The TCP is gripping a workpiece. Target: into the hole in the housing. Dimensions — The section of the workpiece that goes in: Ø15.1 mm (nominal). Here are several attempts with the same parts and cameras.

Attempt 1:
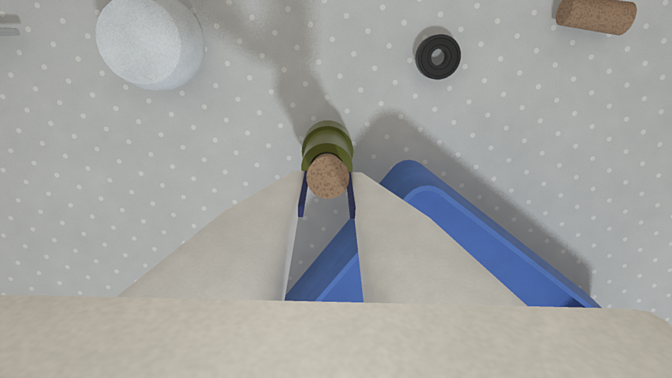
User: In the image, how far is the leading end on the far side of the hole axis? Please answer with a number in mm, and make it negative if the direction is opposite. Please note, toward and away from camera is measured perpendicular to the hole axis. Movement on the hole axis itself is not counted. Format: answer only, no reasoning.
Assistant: -0.2

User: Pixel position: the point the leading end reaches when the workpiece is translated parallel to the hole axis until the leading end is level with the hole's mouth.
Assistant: x=327, y=168

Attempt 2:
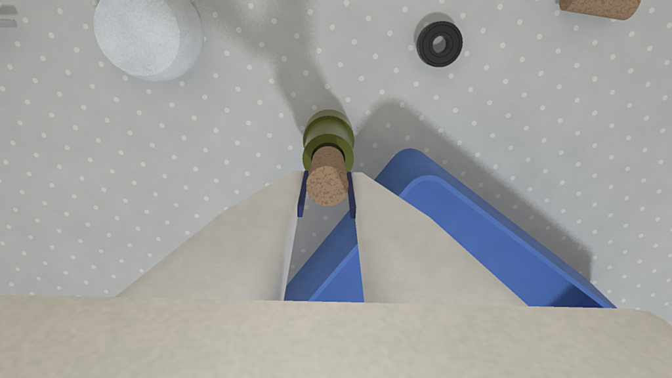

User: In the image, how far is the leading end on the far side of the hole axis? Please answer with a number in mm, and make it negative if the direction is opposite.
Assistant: 0.0

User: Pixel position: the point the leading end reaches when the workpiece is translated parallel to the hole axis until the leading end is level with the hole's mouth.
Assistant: x=328, y=159

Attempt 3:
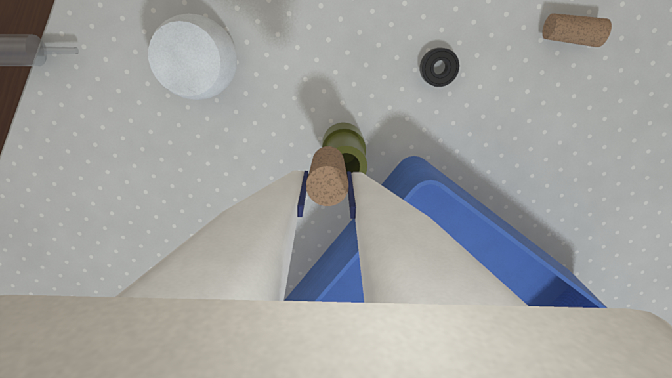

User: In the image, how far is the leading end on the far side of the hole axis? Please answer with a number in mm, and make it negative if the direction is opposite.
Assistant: -14.2

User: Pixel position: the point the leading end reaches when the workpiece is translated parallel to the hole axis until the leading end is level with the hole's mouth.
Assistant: x=328, y=142

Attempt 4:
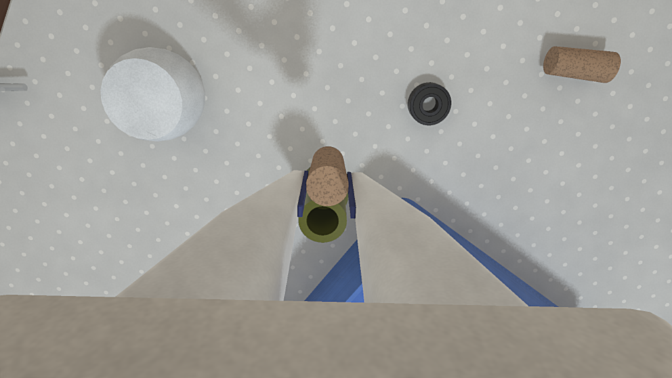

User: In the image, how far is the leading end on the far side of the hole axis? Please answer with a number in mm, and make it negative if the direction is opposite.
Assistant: -31.2

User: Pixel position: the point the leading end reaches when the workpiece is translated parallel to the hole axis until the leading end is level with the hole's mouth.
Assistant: x=328, y=159

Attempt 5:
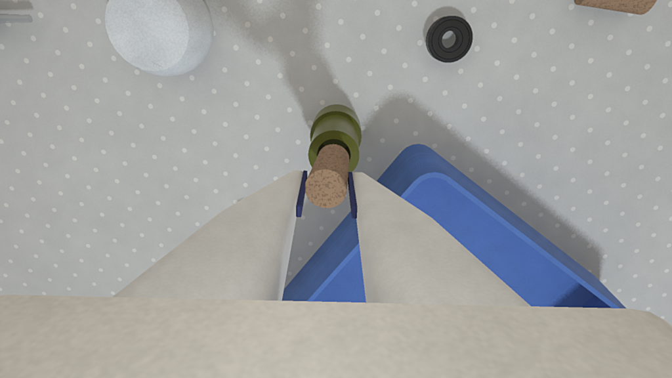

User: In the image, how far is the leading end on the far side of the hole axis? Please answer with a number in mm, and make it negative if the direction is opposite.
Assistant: 0.0

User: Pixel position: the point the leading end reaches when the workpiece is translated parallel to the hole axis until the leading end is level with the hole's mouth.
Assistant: x=333, y=155

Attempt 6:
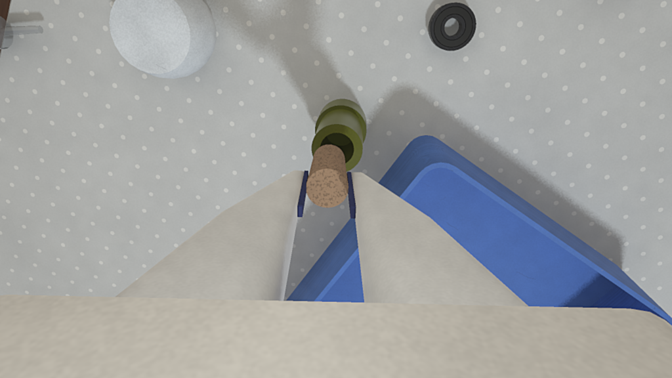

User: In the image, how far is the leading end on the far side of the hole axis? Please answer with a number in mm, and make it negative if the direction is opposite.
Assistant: +3.5

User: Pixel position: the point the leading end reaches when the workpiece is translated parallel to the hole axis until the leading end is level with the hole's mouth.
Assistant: x=330, y=155
